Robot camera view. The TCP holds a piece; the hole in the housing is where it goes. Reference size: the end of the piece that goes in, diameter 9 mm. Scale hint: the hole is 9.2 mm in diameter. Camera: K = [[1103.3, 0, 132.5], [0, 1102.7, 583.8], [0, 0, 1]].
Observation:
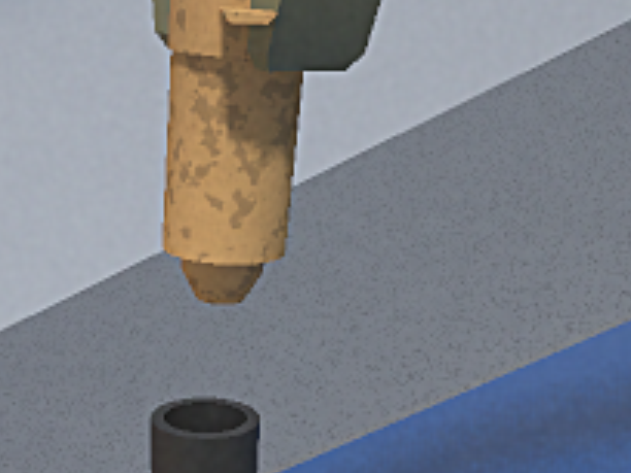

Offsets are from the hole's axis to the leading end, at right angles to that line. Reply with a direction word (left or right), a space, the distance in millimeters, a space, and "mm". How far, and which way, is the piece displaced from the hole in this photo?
right 1.3 mm
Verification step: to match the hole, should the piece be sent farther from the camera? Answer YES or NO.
NO
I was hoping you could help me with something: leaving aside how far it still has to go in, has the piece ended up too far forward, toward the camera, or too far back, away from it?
back
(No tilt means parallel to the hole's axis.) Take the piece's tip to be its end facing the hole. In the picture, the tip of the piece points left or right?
left
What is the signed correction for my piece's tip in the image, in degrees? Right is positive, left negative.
3°
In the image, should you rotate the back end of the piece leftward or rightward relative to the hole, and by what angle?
Leftward, 3°
